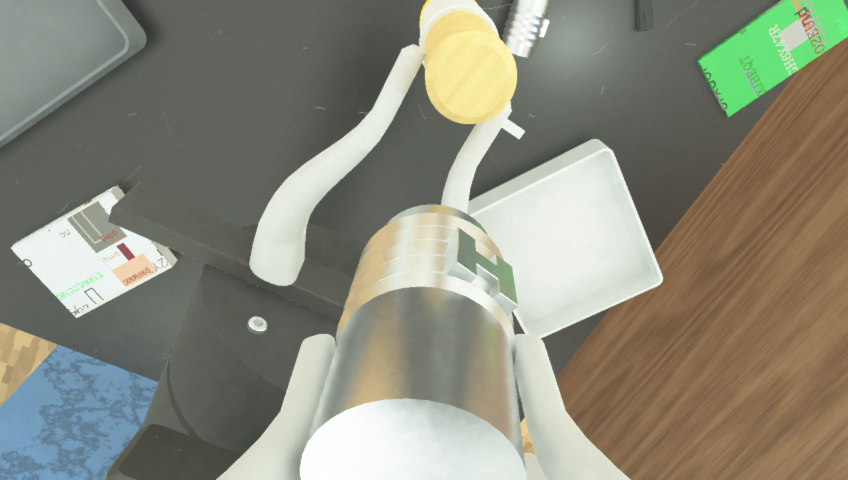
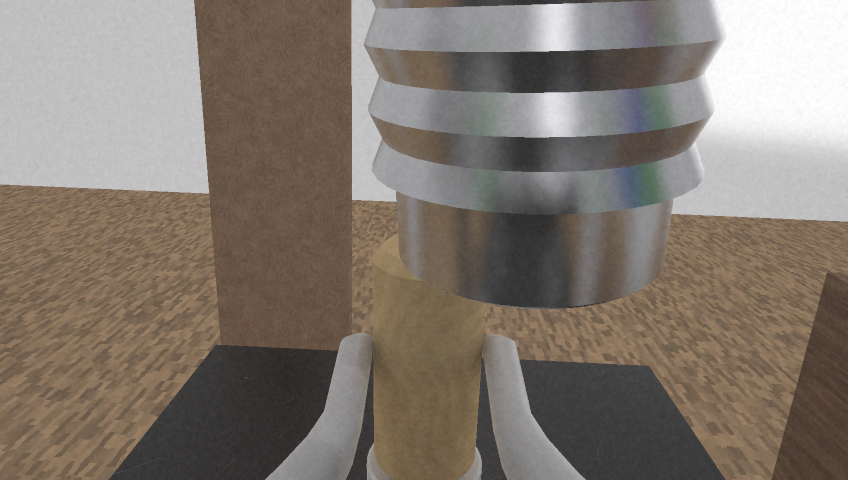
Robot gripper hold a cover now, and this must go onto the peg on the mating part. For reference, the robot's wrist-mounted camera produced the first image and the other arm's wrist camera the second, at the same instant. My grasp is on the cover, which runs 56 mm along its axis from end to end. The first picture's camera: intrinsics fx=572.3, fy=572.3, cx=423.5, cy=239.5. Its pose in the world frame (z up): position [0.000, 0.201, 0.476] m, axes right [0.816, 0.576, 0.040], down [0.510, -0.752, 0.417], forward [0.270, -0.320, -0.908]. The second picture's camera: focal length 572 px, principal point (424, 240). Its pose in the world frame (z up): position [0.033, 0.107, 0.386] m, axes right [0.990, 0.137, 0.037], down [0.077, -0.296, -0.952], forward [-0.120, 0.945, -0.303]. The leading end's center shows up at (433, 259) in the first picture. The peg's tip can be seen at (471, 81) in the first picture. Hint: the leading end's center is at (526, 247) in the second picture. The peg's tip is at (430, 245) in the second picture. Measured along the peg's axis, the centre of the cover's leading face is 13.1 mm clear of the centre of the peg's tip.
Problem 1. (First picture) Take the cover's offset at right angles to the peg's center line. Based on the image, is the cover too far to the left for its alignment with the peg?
Yes

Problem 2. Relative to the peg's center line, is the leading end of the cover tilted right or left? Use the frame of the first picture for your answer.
Right

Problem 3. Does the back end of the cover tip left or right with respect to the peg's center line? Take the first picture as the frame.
Left

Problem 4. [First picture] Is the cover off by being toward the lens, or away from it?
Away from the lens, 32 mm.

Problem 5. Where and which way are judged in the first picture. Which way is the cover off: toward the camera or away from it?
Away from the camera, 32 mm.
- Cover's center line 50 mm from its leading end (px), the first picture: (416, 445)
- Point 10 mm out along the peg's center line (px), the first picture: (475, 92)
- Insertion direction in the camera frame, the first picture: [0.00, -0.46, 0.89]
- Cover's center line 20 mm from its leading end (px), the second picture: (535, 30)
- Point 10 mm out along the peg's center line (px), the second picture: (432, 185)
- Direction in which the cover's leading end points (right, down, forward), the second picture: [0.03, 0.92, 0.39]
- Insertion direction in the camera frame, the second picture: [-0.02, 0.93, 0.36]
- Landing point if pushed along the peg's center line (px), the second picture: (515, 362)
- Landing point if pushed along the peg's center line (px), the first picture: (432, 231)
